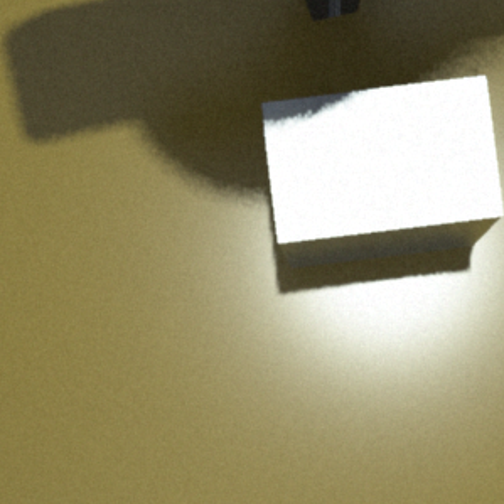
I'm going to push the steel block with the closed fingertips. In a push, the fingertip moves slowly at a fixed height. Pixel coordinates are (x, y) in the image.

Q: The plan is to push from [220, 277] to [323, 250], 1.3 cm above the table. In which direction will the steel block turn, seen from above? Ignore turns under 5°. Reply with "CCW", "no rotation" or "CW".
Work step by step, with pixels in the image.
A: In the image, it goes mostly right.
The center of mass is at [378, 181]. Projected to the push's height, it's at [377, 188].
The push's line passes below the center of mass.
Pushing right, below the center of mass, turns it counterclockwise.
Answer: CCW
